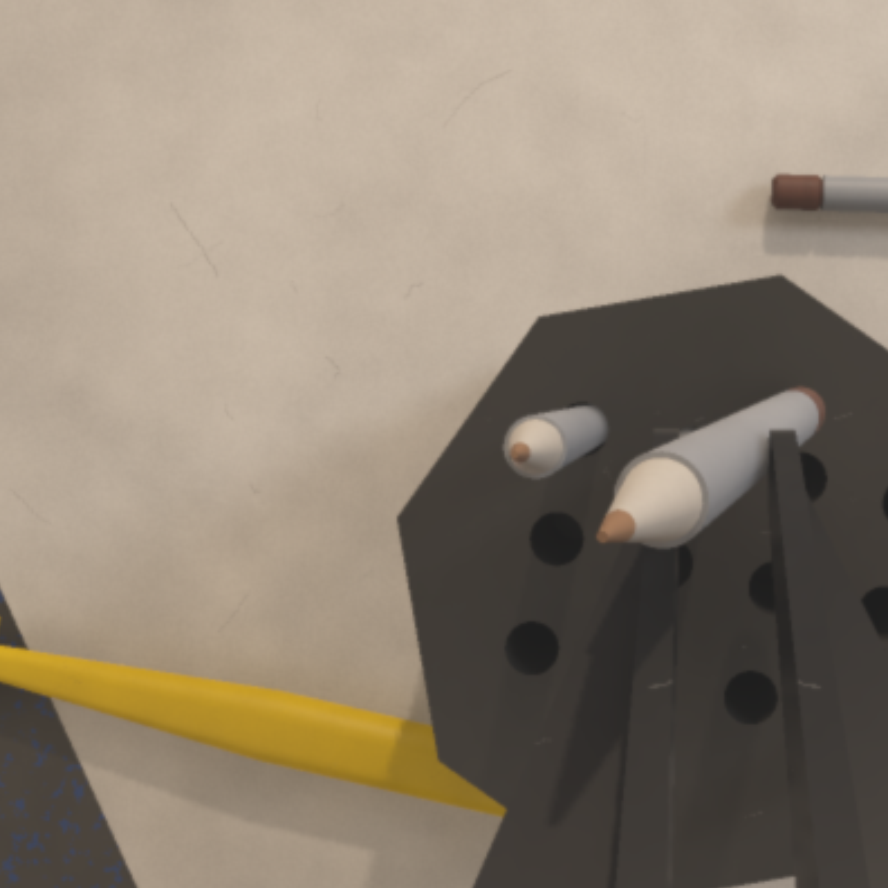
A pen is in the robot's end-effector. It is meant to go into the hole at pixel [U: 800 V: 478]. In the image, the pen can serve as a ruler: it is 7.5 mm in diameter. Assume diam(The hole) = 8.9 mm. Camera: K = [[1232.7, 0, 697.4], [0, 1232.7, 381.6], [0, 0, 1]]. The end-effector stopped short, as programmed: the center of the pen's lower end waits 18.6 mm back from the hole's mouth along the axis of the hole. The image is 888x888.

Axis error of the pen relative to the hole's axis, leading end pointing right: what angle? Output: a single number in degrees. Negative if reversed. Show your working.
Leading end at (801, 411)
50 mm back along its center line: (748, 444)
If it were straight, that would be at (839, 421)
The difference has a component of 90.2 px left
At about 9.1 px/mm, that's 90.2 / 9.1 = 9.9 mm
Its rear end leans asin(9.9 / 50) = 11° that way, so its leading end points right
Answer: +11

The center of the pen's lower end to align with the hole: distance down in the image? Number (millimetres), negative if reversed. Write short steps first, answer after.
Leading end at (801, 411), hole at (800, 478)
Gap along the axis ≈ 18.6 mm
Pushed straight in, it lands at (791, 409)
Its miss has a component of 69.6 px up in the image
Scale that way ≈ 6.06 px/mm
Offset = 69.6 / 6.06 = 11.5 mm
Answer: +11.5

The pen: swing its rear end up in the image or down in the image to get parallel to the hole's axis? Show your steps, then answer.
Leading end at (801, 411)
50 mm back along its center line: (748, 444)
If it were straight, that would be at (839, 421)
The difference has a component of 23.8 px down in the image
At about 9.1 px/mm, that's 23.8 / 9.1 = 2.6 mm
Its rear end leans asin(2.6 / 50) = 3° that way, so its leading end points up in the image
Answer: Up

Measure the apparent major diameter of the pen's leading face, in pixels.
37 px

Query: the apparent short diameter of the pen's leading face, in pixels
36 px

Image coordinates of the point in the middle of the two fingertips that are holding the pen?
(723, 451)

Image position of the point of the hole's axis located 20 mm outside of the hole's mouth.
(811, 489)

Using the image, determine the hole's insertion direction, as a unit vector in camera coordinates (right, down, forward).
[0.00, 0.00, 1.00]

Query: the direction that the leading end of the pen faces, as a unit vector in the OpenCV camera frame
[0.20, -0.05, 0.98]

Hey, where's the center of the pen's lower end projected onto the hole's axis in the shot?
(810, 488)
